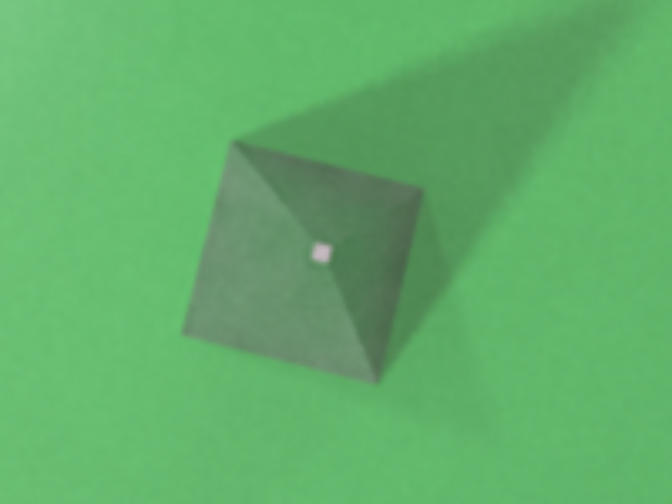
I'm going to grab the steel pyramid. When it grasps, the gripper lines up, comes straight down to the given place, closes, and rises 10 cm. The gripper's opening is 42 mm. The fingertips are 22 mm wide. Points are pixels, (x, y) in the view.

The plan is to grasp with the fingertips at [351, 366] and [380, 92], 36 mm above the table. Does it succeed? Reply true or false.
true
